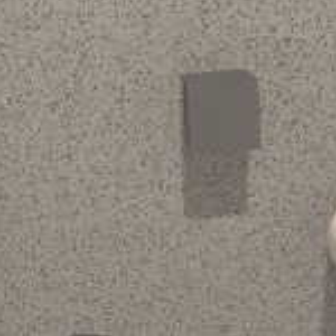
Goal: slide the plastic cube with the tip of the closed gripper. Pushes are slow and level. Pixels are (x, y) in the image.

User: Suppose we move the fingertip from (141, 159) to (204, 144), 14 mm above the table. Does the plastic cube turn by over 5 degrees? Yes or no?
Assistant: Yes
